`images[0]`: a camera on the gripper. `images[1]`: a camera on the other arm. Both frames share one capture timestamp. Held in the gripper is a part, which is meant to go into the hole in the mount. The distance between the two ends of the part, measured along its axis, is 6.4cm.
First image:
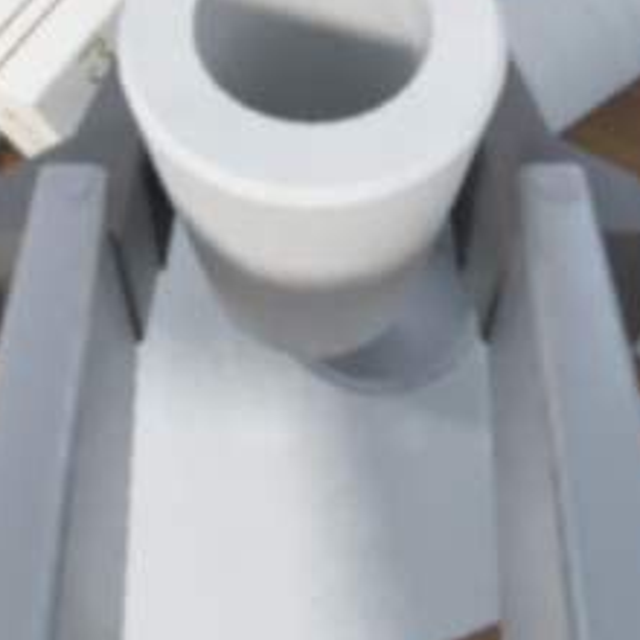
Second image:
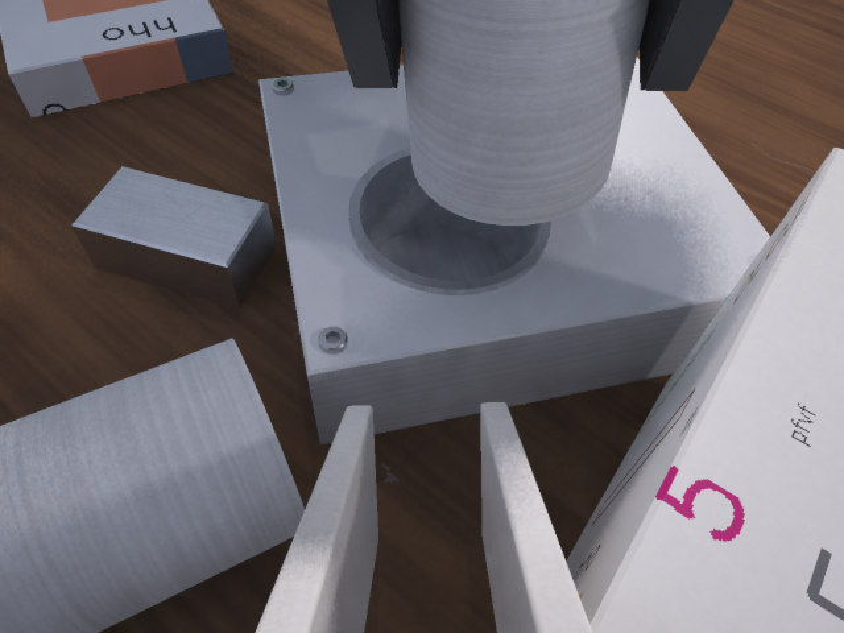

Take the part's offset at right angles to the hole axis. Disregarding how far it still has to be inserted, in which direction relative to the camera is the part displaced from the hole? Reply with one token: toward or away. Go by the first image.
away

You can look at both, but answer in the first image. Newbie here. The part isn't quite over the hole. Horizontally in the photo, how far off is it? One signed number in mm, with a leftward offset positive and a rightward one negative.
+10 mm

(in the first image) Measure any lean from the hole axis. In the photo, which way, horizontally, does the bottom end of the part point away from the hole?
Left
